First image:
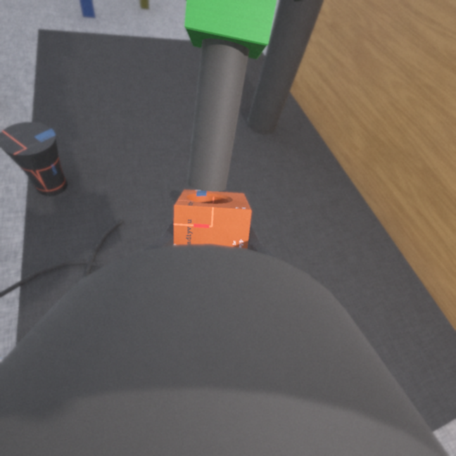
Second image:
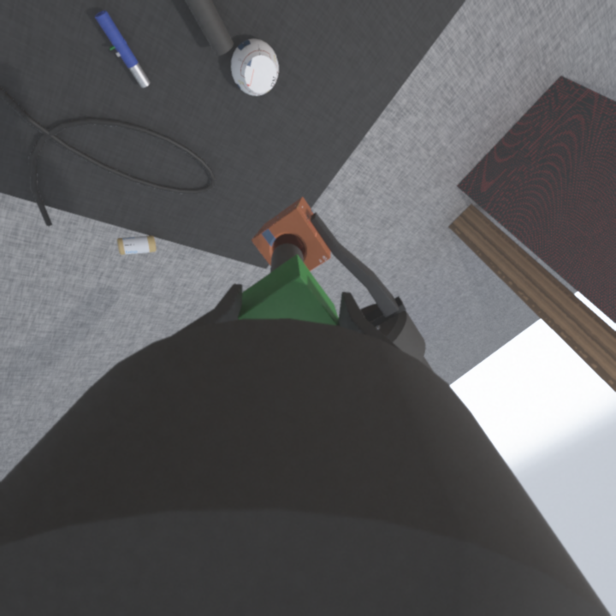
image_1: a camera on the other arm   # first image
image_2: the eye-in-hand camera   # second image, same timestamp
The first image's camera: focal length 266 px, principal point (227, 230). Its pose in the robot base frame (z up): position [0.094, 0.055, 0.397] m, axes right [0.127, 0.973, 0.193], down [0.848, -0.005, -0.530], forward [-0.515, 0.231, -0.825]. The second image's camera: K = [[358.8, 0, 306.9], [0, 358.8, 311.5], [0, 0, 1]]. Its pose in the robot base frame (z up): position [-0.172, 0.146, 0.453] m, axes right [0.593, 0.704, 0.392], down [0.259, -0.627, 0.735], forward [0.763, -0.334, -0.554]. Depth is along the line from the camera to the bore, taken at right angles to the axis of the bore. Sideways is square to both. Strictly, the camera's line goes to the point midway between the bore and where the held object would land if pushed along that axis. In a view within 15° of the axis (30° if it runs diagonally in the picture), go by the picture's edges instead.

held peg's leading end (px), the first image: (206, 185)
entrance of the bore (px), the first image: (209, 198)
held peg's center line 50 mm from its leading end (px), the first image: (220, 83)
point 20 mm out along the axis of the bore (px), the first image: (211, 162)
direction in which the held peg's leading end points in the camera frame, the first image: [-0.17, 0.90, 0.41]
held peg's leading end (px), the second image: (287, 259)
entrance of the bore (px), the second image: (288, 250)
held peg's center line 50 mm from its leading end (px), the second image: (288, 286)
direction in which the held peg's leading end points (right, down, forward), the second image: [-0.07, -0.44, 0.90]
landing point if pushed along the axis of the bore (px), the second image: (288, 255)
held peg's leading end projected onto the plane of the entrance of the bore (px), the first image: (205, 199)

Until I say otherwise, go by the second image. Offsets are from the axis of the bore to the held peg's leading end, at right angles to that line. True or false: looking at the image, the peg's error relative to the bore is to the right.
True

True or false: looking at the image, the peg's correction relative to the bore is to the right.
False

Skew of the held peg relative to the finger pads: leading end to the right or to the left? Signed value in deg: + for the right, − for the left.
-3

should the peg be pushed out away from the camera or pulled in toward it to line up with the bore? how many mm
pulled in toward the camera, 3.5 mm

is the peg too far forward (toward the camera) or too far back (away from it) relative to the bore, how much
too far back, 3.5 mm

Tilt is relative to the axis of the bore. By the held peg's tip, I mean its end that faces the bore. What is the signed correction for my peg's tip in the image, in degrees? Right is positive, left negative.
7°

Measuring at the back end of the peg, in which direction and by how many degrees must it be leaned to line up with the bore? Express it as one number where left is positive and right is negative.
+7°

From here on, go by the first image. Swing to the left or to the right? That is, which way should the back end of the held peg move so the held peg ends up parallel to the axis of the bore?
left

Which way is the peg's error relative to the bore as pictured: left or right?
Left

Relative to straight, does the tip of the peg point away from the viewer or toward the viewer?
away

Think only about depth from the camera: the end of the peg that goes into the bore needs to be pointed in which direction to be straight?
Toward the camera
